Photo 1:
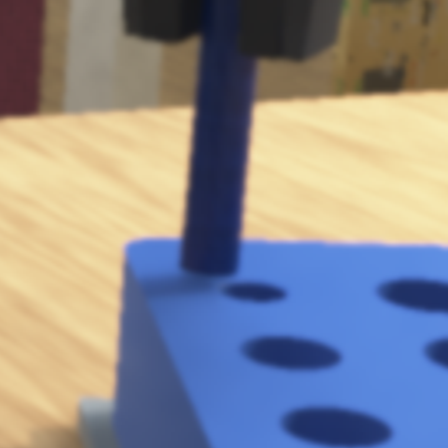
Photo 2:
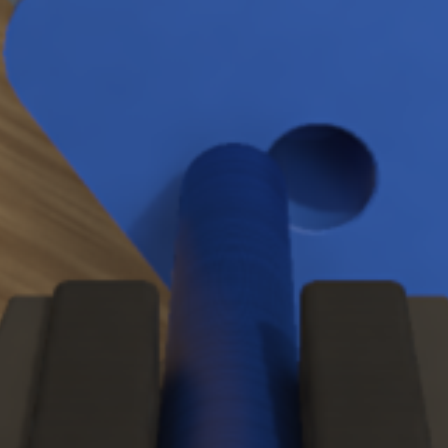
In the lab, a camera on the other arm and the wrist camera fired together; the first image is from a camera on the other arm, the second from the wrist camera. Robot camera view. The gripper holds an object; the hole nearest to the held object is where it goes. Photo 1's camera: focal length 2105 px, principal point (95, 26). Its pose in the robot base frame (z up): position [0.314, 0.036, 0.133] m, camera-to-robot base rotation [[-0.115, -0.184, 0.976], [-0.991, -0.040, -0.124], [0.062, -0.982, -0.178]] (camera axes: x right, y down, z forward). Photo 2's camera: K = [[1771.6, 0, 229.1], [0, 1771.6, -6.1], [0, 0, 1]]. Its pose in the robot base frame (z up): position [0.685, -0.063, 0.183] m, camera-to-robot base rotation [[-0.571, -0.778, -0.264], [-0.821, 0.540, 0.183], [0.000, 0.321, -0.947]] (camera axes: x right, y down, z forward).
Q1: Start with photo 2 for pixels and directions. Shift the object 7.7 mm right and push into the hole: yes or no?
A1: No. Tilt the object's back end 4° away from the camera, pivoting on its tip. Then make that move, and guide it straight in.
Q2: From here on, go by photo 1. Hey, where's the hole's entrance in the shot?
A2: (252, 291)
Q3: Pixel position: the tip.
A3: (208, 269)
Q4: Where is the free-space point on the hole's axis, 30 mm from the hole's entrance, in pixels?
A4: (267, 104)
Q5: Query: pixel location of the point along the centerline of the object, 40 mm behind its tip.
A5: (232, 18)
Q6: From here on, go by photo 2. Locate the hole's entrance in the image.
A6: (317, 179)
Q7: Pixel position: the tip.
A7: (233, 193)
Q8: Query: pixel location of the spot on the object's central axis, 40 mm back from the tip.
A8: (230, 410)
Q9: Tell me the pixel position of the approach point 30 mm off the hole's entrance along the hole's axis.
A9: (336, 347)
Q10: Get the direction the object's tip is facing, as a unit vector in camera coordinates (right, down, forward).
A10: [0.01, -0.26, 0.97]
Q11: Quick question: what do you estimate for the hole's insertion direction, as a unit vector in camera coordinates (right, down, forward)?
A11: [0.00, -0.32, 0.95]
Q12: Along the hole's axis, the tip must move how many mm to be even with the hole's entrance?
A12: 2.2 mm
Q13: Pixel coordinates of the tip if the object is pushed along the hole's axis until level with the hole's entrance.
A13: (233, 183)
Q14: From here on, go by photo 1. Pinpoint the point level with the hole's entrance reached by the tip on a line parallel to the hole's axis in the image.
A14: (207, 282)
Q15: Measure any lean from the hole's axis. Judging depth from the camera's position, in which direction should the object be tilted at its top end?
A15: Toward the camera's position
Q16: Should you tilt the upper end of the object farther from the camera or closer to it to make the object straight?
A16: closer
